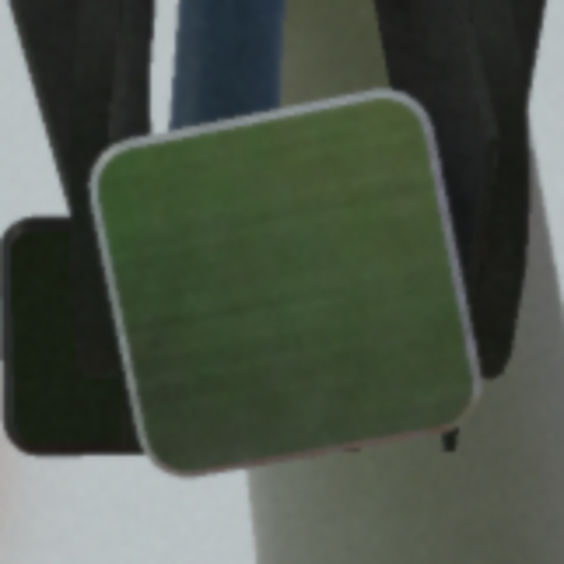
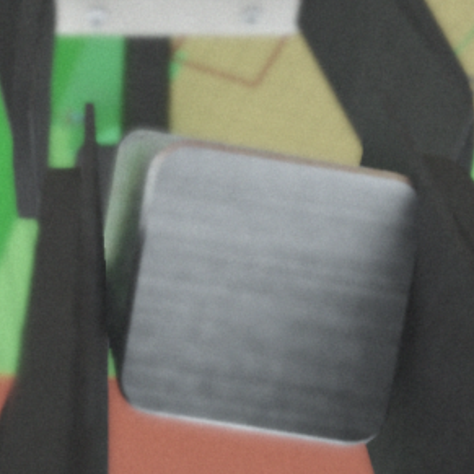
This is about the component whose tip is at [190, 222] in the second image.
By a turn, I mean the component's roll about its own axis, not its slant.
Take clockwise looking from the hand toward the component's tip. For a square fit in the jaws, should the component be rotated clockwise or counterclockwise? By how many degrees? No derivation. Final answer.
12° counterclockwise

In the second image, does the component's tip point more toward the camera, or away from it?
away

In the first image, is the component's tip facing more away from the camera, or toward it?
toward
